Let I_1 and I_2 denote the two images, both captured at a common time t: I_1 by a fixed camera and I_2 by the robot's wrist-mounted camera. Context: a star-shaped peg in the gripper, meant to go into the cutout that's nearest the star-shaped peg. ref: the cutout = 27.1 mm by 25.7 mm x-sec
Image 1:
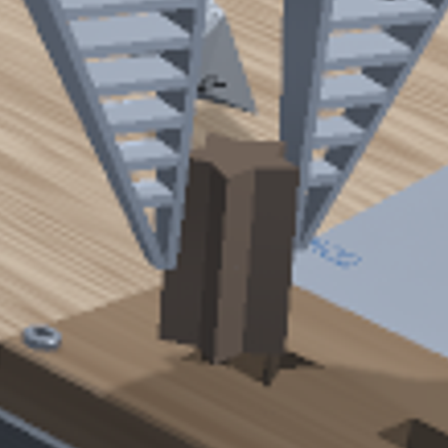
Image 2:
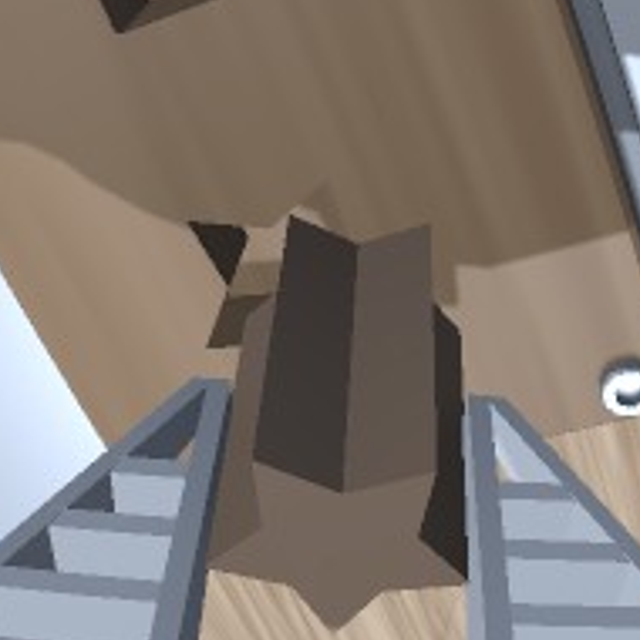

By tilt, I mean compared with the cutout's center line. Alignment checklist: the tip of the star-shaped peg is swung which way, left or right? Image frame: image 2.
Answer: left
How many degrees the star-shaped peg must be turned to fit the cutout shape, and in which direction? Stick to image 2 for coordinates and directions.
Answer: 25° counterclockwise
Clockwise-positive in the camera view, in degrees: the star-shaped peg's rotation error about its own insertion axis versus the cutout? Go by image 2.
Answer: 25°
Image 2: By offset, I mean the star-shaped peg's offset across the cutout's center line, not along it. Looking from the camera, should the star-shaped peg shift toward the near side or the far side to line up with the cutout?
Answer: Far side
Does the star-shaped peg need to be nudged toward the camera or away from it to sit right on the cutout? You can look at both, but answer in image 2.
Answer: Away from it
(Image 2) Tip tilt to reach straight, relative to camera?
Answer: 3° away from the camera.
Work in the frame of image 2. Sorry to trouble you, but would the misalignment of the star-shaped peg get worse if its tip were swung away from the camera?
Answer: No
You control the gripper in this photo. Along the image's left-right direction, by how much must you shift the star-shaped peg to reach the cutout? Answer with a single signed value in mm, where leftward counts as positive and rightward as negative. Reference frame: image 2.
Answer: +6.0 mm
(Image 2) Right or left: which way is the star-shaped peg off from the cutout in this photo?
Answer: It's off to the right.
